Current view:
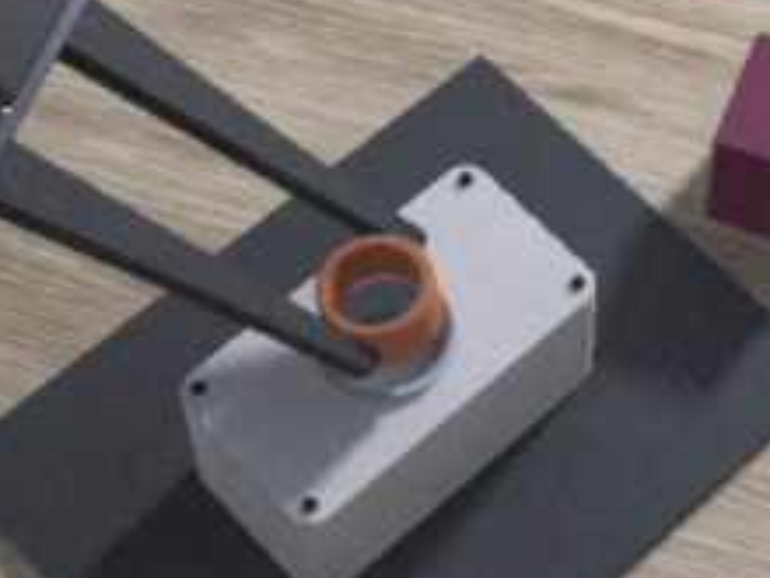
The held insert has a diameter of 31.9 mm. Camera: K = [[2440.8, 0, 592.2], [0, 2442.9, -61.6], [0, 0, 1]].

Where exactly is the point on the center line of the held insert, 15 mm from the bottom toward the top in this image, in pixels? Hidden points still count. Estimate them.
[375, 285]
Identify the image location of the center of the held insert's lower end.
[382, 315]
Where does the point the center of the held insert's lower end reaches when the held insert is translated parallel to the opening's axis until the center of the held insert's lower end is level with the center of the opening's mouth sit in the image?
[384, 331]
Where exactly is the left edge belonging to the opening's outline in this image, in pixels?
[322, 337]
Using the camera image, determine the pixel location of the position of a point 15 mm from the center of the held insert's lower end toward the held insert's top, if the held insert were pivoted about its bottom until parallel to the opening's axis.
[380, 287]
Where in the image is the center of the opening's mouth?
[383, 330]
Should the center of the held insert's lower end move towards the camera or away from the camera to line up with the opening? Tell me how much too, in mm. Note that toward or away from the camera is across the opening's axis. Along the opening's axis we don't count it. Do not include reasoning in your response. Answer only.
away, 0.2 mm
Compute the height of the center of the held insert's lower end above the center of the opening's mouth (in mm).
8.8 mm
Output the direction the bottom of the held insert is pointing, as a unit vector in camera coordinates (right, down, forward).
[0.07, 0.64, 0.77]
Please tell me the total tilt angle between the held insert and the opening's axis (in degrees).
6°
